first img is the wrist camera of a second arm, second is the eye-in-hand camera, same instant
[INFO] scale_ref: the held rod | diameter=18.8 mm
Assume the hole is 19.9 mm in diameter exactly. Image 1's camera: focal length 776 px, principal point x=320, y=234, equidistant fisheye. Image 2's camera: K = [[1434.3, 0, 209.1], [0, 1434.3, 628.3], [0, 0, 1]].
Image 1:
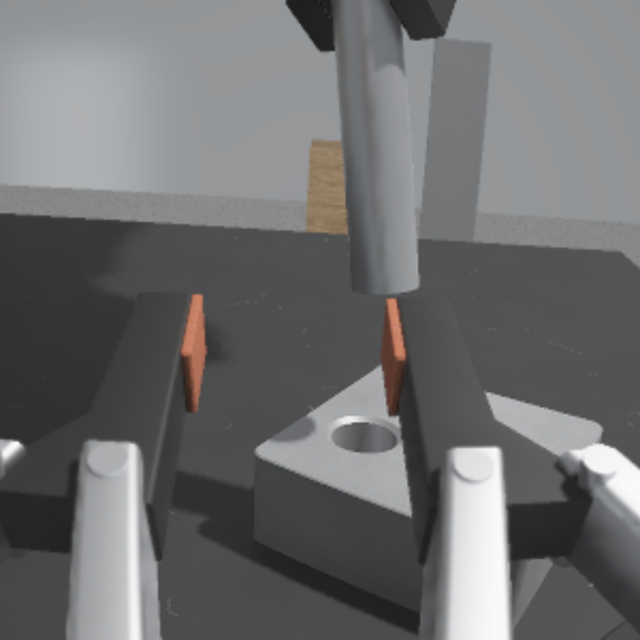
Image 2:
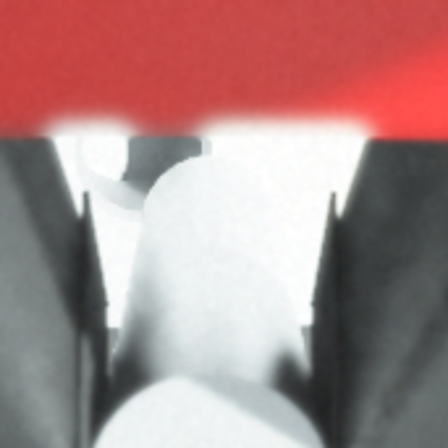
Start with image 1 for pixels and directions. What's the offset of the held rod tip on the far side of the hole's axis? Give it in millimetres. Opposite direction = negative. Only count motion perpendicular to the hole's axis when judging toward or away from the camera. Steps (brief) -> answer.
Image 1: tip at x=385, y=287, hole at x=364, y=433
Image 2: tip at x=209, y=227, hole at x=143, y=153
Let g be the gap along the axis, d the offset away from image 1's camera, and s the offset to the right in image 1
s ≈ 2.3 mm
In image 1 it looks 40.5 mm out along the axis: 0.87 g + 0.49 d = 40.5
In image 2 it looks 12.9 mm out along the axis: 0.26 g - 0.96 d + 0.12 s = 12.9
Solving: g = 46.8 mm, d = -0.5 mm
Final answer: -0.5
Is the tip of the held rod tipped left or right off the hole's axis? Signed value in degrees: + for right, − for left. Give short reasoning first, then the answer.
Tip at x=385, y=287
50 mm back along its center line: x=373, y=105
If it were straight, that would be at x=399, y=106
The difference has a component of 26.3 px left
At about 3.75 px/mm, that's 26.3 / 3.75 = 7.0 mm
Its back end leans asin(7.0 / 50) = 8° that way, so its tip points right
Final answer: 8
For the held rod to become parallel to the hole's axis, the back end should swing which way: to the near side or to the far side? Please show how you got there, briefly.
If it were straight, the held rod would be seen about 71° from end-on
It's seen about 79° from end-on
Its back end leans 79 - 71 = 8° to the far side, so its tip points to the near side
Final answer: near side
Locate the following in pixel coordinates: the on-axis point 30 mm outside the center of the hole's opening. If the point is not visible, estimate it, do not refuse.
x=372, y=342
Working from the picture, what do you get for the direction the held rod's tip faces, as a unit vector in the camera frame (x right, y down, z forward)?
[0.07, 0.99, 0.11]
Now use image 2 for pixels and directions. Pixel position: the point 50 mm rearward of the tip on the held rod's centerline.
x=209, y=327
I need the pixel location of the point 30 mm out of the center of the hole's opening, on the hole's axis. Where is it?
x=173, y=200
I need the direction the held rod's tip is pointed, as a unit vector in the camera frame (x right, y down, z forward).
[0.00, -0.46, 0.89]
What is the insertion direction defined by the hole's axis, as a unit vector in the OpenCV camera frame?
[-0.18, -0.51, 0.84]
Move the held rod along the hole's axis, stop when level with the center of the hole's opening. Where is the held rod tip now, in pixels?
x=157, y=149
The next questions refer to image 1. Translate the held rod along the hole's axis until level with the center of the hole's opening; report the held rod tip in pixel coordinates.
x=372, y=435
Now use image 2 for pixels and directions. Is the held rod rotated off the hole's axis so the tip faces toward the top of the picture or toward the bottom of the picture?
down
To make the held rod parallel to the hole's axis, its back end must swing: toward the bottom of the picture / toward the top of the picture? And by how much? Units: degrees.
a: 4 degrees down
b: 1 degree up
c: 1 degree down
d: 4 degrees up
a
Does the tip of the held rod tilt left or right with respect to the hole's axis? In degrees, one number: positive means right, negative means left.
11
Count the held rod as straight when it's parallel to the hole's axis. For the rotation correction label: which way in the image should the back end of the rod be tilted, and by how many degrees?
Right, 11°
